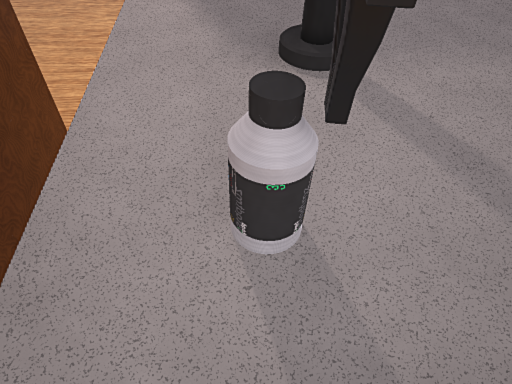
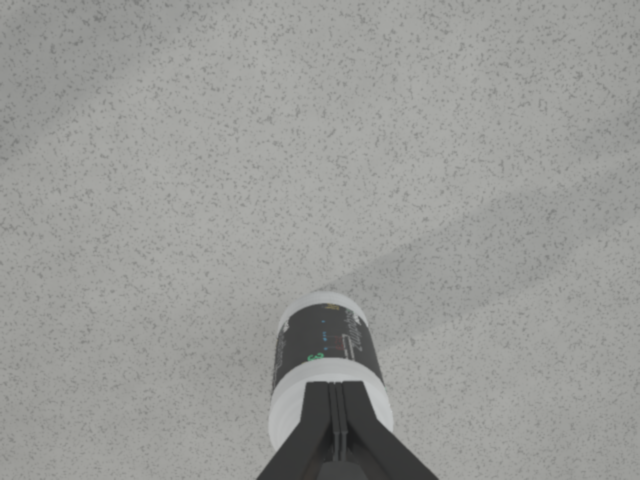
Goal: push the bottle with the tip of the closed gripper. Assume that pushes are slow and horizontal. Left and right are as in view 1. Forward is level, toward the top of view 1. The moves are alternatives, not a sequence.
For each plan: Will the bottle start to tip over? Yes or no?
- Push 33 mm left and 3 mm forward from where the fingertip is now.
Yes
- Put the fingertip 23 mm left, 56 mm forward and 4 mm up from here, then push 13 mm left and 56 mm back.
Yes
